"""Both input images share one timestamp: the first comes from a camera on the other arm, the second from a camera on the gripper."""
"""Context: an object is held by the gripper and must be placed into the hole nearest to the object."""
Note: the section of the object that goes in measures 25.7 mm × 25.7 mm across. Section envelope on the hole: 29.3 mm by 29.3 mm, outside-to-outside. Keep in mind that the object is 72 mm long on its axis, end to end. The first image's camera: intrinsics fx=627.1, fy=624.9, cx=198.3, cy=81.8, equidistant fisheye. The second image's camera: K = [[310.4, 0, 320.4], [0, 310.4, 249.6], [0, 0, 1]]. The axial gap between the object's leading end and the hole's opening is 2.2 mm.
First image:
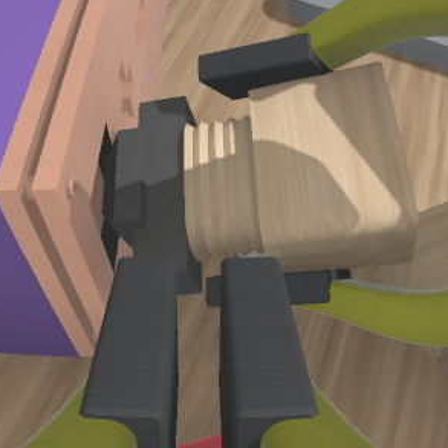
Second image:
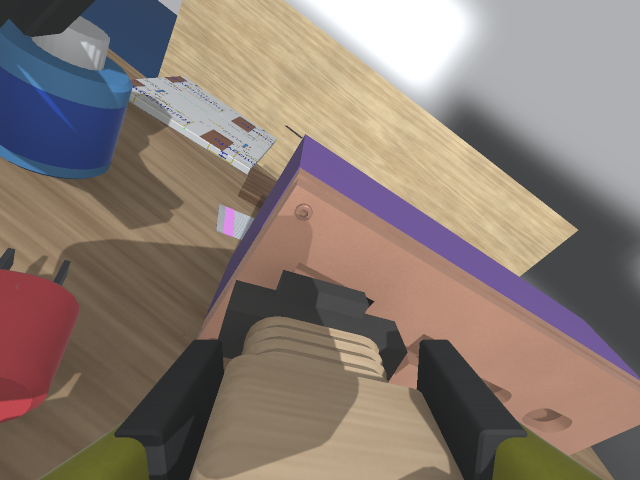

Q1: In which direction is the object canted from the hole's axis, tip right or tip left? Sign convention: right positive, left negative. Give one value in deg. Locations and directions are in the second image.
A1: -4
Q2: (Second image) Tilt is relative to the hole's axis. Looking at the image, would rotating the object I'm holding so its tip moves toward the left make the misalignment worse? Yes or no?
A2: Yes
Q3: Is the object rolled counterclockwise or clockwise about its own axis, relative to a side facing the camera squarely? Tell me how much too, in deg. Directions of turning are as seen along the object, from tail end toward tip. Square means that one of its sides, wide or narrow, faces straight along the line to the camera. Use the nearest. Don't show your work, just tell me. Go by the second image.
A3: Clockwise, 22 degrees
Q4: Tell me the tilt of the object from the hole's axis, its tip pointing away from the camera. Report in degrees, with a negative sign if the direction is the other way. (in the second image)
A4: 6
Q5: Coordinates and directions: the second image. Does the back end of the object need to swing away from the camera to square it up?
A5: Yes
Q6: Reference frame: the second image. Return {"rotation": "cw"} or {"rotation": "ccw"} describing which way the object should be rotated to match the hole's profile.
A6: {"rotation": "cw"}
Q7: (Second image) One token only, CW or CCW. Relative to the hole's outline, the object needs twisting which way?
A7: CW
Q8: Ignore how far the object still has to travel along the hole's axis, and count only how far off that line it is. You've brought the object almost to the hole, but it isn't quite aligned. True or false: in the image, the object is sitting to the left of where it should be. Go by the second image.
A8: True
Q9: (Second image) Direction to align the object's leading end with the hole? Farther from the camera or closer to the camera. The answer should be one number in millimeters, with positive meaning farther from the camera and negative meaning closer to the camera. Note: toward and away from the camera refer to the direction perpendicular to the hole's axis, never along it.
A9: 4.9
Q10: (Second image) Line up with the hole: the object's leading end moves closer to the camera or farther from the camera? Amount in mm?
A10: Farther, 4.9 mm
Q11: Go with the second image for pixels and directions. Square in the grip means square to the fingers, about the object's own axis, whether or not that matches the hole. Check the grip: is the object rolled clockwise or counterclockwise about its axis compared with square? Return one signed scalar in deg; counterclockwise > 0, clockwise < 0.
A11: -20
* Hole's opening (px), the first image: x=109, y=198
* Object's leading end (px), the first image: x=113, y=200
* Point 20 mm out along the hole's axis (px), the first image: x=183, y=196
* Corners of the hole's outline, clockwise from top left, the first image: x=105, y=121, x=125, y=193, x=114, y=274, x=89, y=205
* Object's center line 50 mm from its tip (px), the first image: x=307, y=175
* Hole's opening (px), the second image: x=314, y=310
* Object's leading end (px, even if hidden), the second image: x=310, y=304
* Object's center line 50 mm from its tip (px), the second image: x=320, y=471
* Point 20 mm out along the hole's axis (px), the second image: x=312, y=360
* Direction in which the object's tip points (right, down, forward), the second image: [-0.07, -0.45, 0.89]
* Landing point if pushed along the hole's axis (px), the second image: x=310, y=299
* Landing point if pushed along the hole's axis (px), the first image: x=105, y=201
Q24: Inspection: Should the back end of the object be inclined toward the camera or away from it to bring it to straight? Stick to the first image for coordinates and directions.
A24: The back end should be inclined 5° away from the camera.
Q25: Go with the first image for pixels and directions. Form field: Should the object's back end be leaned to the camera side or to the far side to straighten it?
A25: The back end should be leaned 5° to the far side.
